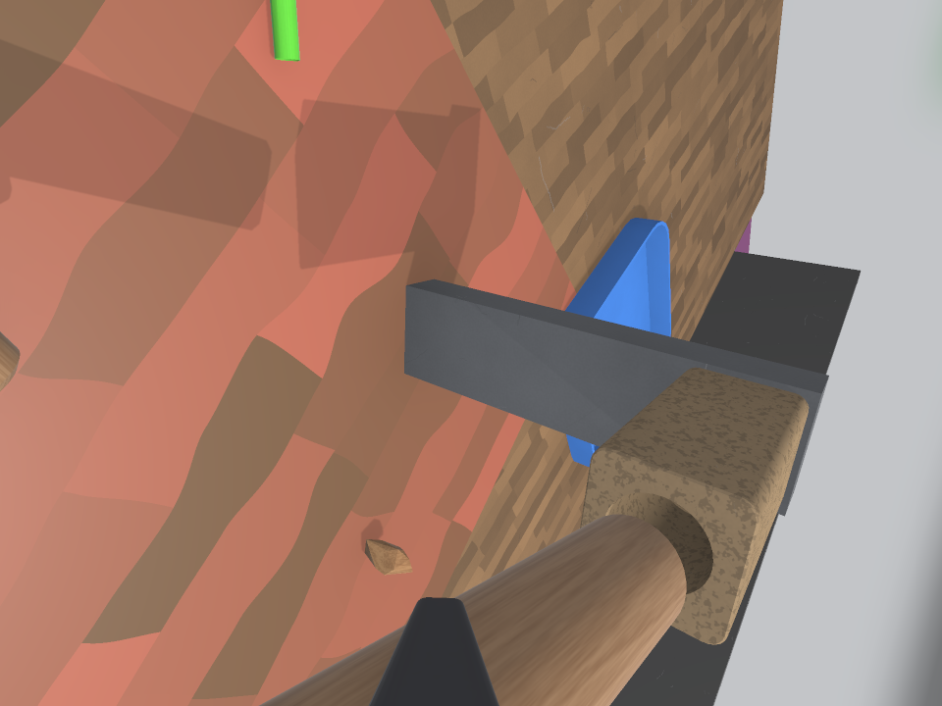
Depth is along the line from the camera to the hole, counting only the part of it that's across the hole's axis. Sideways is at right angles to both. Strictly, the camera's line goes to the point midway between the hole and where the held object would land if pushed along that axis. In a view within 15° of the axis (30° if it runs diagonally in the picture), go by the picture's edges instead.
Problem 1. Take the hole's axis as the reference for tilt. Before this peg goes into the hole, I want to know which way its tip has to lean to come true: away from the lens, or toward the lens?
Toward the lens
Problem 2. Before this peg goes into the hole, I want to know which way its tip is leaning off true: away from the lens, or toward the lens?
Away from the lens
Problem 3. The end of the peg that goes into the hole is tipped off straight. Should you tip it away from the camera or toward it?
toward
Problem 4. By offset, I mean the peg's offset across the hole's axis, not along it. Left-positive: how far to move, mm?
-1.0 mm
